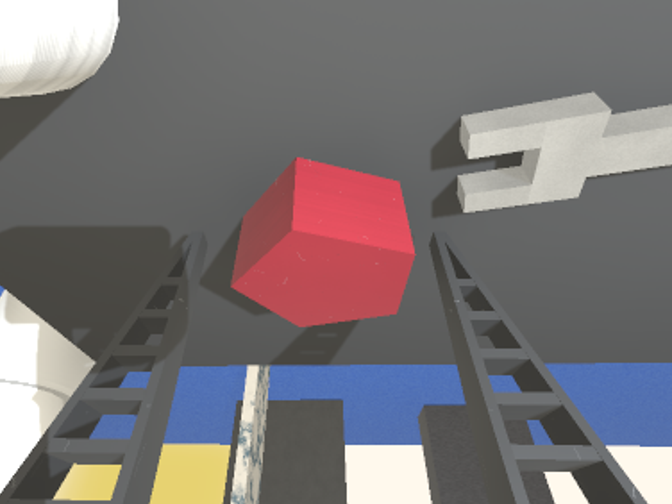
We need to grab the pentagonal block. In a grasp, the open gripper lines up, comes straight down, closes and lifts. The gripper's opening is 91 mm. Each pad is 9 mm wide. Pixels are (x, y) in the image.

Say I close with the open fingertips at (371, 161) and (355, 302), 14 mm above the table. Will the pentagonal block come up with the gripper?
Yes
